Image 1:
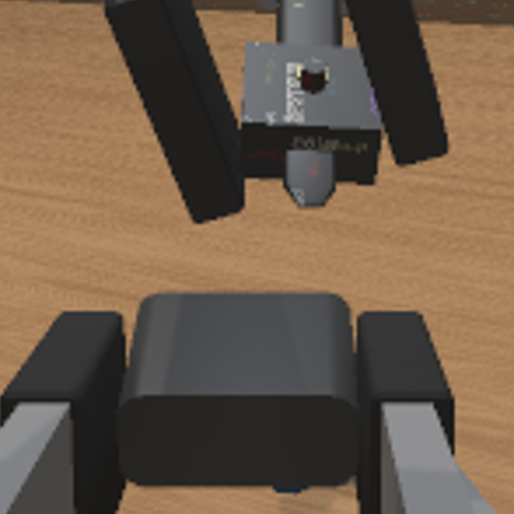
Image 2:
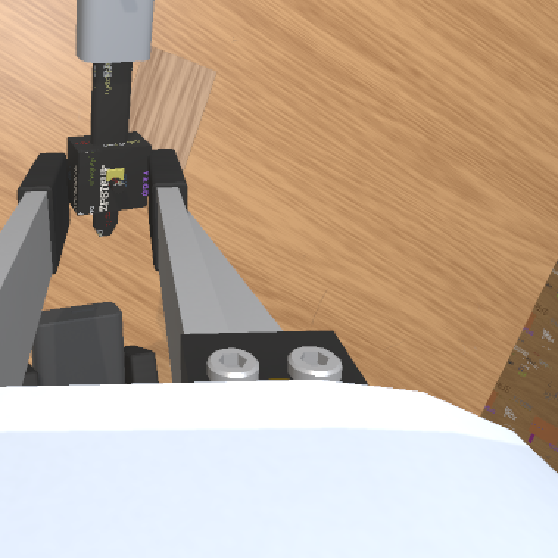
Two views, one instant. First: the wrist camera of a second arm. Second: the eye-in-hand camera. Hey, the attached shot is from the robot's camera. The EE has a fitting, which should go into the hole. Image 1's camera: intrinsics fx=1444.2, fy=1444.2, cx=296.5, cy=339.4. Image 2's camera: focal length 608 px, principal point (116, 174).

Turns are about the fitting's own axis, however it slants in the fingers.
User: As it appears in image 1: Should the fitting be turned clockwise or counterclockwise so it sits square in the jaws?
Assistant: counterclockwise
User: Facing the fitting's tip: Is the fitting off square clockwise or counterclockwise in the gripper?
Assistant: clockwise
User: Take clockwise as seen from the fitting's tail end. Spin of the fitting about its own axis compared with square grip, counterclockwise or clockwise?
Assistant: counterclockwise
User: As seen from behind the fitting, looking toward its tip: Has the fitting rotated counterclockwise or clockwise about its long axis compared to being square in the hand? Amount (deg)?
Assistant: 21° counterclockwise
